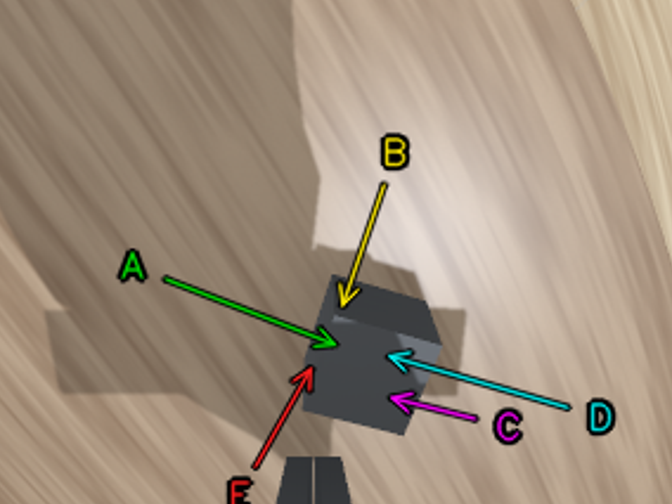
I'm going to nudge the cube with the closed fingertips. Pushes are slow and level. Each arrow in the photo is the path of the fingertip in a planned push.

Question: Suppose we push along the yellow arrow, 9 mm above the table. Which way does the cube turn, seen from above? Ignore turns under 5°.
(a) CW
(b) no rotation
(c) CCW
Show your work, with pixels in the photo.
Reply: The push goes from [384, 184] to [342, 304].
In the photo, it goes mostly down.
The center of mass is at [367, 353]. Projected to the push's height, it's at [366, 348].
The push's line passes left of the center of mass.
Pushing down, left of the center of mass, turns it counterclockwise.
Answer: c
